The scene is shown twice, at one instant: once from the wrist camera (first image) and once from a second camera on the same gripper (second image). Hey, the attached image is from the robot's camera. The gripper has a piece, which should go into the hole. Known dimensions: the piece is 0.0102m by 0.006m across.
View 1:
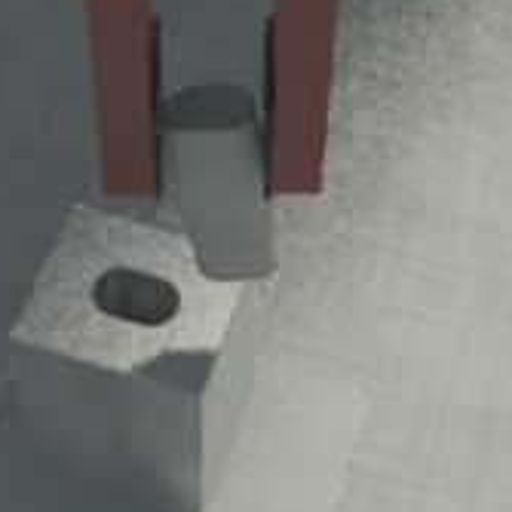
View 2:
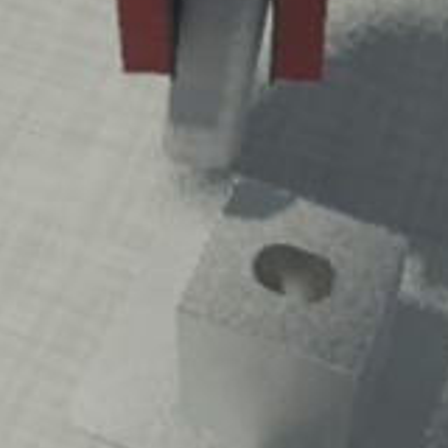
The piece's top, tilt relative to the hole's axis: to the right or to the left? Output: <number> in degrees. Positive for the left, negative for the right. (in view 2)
-6

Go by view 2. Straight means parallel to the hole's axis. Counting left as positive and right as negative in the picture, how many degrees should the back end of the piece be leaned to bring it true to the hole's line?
6°

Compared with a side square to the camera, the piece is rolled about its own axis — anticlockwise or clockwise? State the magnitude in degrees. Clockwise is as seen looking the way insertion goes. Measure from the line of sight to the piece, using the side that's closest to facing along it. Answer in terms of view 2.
4 degrees anticlockwise

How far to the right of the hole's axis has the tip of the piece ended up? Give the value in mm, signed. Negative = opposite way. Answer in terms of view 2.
-13.0

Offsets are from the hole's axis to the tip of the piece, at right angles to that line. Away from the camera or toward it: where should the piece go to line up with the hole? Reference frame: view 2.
Toward it

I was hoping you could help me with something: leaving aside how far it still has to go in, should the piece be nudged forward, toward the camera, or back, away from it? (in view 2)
forward

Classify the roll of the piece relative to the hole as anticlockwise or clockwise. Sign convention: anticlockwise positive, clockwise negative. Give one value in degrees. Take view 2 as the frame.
20

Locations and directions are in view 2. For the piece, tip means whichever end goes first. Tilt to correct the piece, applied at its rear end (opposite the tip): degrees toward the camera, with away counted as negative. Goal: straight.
5°

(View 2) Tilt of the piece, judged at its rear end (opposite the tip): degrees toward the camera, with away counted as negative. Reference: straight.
-5°

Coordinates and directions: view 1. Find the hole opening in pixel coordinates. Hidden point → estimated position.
(135, 296)

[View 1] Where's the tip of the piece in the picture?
(239, 259)

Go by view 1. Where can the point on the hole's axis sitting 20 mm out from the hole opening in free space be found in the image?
(129, 211)

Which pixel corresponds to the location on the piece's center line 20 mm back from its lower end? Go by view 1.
(221, 178)

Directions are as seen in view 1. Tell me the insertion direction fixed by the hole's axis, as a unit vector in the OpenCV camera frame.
[-0.04, 0.63, 0.78]

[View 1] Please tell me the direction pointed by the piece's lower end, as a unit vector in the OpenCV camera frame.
[0.06, 0.55, 0.83]

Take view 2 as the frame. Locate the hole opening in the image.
(295, 271)

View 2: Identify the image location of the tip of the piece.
(200, 148)

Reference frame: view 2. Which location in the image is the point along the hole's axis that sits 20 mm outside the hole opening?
(300, 198)

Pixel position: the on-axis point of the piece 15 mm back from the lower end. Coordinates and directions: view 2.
(213, 75)

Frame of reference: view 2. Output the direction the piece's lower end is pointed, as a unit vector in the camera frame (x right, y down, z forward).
[-0.15, 0.69, 0.71]

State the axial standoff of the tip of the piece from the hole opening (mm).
19.8

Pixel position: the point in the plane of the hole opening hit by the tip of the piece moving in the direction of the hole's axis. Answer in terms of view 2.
(202, 223)

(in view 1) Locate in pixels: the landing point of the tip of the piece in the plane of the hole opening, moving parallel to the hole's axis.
(237, 341)

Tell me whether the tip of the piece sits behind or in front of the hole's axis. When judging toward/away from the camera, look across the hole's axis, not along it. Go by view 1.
in front

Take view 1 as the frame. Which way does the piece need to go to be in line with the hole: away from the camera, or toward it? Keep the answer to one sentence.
It needs to go away from the camera.

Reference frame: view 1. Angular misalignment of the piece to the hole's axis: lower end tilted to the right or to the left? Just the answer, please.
right

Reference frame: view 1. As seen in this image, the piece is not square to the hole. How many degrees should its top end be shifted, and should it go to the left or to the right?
6 degrees, to the right
